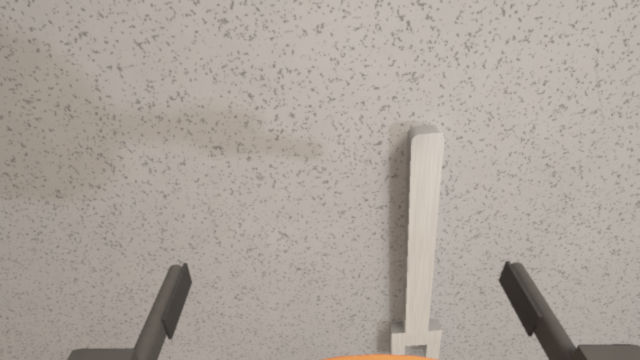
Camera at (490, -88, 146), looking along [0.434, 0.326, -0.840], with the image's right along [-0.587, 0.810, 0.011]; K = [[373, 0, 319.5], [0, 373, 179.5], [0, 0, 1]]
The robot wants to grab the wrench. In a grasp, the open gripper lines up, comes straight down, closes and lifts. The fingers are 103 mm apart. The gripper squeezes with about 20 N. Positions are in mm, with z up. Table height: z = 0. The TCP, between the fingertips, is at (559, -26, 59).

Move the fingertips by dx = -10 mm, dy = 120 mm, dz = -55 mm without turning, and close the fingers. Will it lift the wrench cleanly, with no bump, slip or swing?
No.

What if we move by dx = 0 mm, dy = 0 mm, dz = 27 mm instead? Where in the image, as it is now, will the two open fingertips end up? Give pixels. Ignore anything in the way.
(161, 349) and (544, 346)

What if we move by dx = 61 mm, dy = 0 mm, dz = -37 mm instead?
(156, 288) and (369, 287)

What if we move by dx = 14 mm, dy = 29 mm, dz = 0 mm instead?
(244, 325) and (521, 323)

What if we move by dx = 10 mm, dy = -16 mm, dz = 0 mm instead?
(132, 270) and (446, 268)

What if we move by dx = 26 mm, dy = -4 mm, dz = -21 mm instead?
(166, 265) and (422, 264)

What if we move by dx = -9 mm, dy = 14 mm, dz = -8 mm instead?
(245, 255) and (539, 254)

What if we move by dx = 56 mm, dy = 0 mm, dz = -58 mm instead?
(174, 251) and (370, 250)
